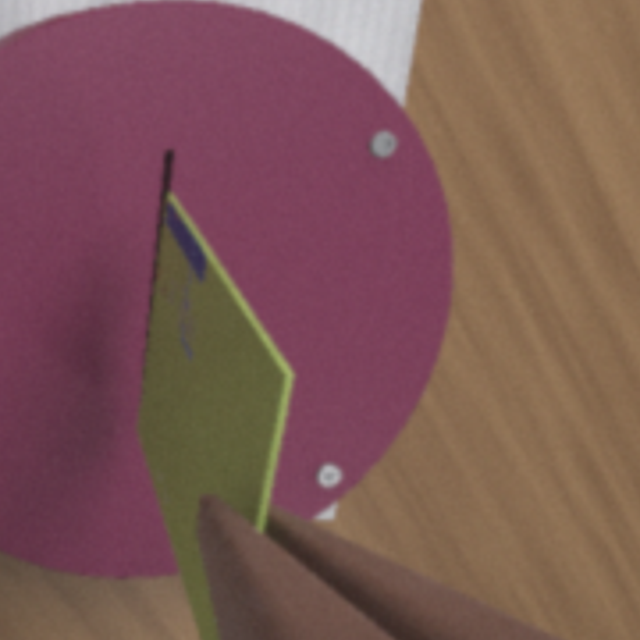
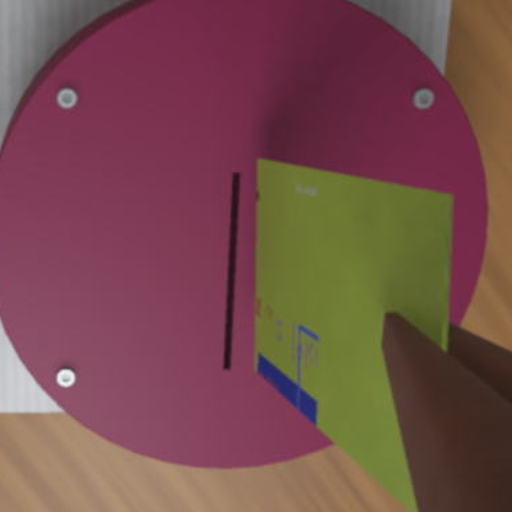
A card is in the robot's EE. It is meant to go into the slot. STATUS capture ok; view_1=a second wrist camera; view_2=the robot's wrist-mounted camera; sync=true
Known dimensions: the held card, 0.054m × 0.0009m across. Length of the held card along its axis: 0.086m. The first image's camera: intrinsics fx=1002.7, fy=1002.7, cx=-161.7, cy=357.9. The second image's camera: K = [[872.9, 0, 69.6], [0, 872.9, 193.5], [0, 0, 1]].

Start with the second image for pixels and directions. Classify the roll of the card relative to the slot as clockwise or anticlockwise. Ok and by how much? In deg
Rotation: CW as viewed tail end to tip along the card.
0°
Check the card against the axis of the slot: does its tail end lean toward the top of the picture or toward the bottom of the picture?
Up
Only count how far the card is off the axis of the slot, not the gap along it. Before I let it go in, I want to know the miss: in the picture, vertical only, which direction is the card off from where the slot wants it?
Up
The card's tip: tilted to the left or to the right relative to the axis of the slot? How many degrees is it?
Left, 5°
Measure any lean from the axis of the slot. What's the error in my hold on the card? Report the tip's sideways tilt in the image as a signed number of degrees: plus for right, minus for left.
-5°
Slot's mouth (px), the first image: [156, 275]
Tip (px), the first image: [153, 317]
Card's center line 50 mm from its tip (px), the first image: [200, 429]
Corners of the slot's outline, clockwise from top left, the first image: [164, 150], [174, 150], [149, 391], [140, 391]
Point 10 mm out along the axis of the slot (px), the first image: [169, 286]
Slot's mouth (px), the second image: [231, 273]
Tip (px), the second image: [257, 265]
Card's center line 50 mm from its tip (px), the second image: [343, 312]
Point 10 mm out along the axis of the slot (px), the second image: [239, 285]
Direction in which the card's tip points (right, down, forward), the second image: [-0.12, -0.10, 0.99]
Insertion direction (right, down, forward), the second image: [-0.03, -0.22, 0.97]
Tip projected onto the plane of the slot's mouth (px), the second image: [246, 251]
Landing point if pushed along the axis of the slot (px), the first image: [137, 302]
